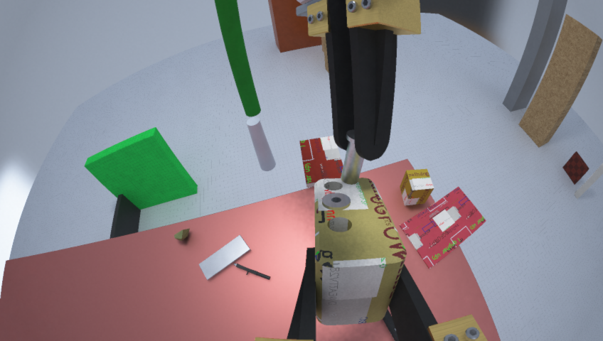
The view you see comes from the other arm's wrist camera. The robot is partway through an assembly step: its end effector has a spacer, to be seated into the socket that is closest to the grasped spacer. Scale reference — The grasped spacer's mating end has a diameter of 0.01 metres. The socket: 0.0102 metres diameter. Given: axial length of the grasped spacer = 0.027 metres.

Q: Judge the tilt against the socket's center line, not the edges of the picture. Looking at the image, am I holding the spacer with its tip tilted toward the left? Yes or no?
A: Yes
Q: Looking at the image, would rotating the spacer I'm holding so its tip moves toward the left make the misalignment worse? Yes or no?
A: Yes
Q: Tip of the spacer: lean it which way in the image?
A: Right
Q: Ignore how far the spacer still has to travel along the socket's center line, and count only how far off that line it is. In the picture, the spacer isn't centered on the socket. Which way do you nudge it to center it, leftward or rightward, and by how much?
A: Leftward, 8.7 mm
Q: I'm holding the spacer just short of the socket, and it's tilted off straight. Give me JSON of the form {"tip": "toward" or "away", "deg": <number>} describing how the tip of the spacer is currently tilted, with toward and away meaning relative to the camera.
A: {"tip": "away", "deg": 9}
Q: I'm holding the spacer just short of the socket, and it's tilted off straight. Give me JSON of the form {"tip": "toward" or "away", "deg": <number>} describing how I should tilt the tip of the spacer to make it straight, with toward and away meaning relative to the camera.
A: {"tip": "toward", "deg": 9}
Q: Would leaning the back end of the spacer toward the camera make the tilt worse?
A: Yes
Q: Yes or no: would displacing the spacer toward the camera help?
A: Yes
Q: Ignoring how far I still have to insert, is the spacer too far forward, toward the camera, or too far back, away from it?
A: It's too far back.
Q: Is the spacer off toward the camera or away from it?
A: away
